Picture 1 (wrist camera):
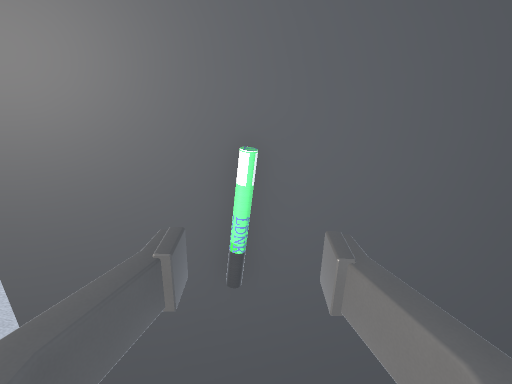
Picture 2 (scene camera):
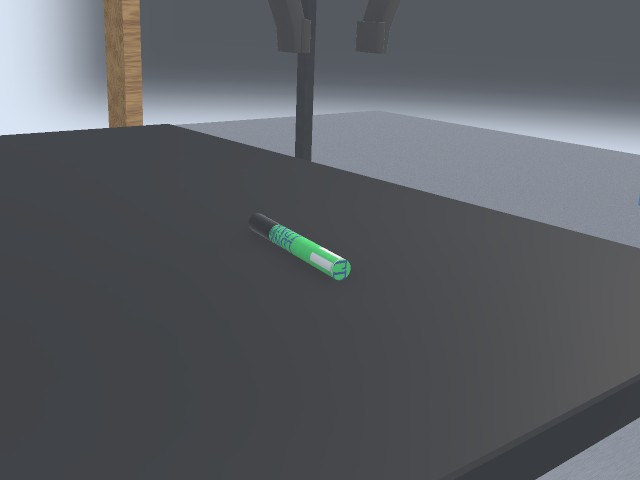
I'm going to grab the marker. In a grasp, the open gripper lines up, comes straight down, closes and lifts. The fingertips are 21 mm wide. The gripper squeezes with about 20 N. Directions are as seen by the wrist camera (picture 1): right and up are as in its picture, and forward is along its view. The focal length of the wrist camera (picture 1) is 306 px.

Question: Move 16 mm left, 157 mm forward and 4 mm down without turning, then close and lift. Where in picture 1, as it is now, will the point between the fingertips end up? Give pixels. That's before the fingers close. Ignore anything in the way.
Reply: [237, 224]

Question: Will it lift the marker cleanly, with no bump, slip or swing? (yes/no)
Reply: no

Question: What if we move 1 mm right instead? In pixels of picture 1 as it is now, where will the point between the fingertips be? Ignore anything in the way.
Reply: [258, 253]

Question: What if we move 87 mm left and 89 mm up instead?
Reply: [39, 36]

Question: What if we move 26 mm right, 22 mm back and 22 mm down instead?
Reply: [332, 333]

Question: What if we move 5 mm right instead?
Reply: [267, 254]

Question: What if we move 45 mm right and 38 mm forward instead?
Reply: [339, 240]

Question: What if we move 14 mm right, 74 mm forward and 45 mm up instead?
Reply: [276, 161]

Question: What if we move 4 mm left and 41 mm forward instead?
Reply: [247, 239]

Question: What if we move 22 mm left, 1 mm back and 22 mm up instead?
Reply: [199, 201]
